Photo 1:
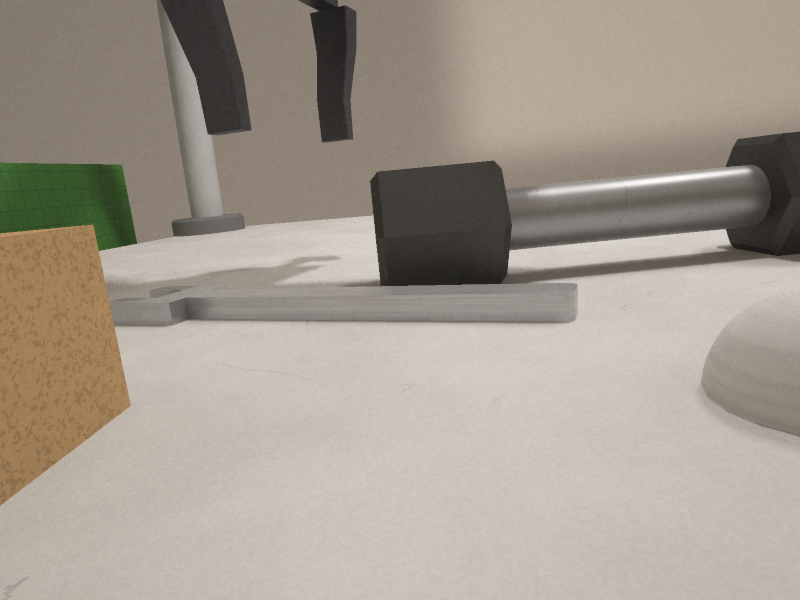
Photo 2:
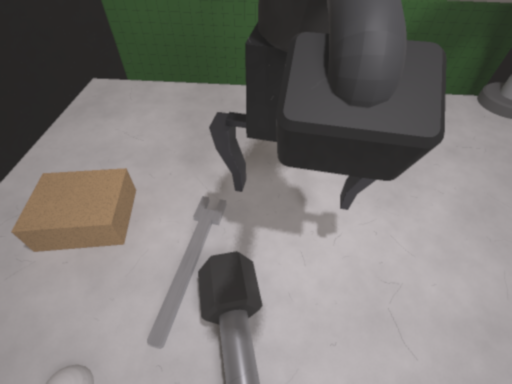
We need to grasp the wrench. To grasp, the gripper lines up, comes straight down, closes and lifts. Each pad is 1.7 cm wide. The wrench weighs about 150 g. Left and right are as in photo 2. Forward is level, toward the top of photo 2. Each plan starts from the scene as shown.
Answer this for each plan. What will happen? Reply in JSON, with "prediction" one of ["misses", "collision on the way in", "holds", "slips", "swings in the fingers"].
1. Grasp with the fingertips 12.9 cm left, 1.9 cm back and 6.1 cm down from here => {"prediction": "collision on the way in"}
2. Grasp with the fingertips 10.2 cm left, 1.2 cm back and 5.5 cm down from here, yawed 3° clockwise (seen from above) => {"prediction": "misses"}
